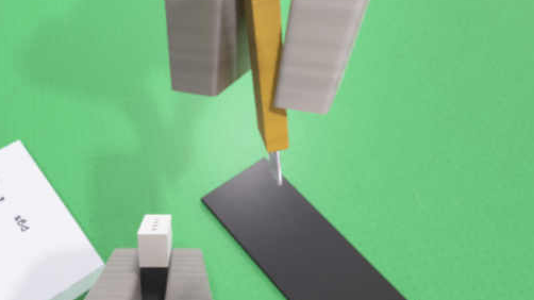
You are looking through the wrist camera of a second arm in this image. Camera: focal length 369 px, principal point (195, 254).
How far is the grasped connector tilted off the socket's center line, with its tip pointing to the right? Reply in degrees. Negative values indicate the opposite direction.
12
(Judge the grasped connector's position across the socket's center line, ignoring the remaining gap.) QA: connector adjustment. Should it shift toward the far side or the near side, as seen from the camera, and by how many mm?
Far side, 12.2 mm
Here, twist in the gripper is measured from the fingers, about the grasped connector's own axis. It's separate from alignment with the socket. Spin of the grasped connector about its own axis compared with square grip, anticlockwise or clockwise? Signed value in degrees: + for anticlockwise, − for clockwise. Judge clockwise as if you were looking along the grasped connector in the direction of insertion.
24
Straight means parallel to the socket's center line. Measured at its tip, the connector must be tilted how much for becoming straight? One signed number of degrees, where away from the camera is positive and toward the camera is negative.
-16°
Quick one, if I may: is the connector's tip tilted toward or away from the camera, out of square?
Away
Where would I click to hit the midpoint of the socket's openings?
(155, 223)
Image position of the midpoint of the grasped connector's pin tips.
(275, 174)
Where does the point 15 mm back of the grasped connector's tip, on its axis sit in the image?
(268, 91)
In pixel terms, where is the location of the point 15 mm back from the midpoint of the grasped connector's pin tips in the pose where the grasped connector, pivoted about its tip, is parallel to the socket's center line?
(282, 85)
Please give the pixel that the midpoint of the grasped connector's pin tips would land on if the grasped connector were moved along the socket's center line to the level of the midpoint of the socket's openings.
(269, 244)
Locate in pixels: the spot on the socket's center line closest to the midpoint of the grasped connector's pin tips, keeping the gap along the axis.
(152, 163)
